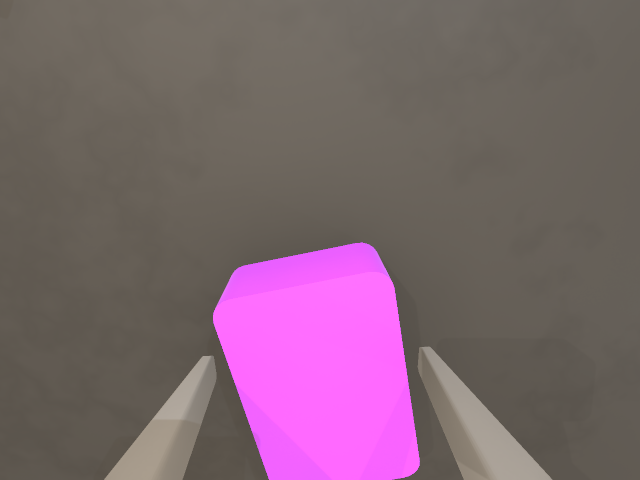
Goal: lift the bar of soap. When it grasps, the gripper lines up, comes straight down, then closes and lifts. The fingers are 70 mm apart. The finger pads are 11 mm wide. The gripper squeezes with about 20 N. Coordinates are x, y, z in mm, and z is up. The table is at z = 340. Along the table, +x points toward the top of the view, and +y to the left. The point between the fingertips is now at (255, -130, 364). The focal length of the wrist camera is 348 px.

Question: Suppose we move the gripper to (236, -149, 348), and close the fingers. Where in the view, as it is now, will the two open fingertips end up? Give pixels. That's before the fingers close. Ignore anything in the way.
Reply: (277, 378) and (448, 371)

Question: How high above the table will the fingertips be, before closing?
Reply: 8 mm

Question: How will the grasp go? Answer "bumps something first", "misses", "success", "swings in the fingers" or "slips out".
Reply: bumps something first

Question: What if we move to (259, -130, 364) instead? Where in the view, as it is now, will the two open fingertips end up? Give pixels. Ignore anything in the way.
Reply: (214, 358) and (419, 349)
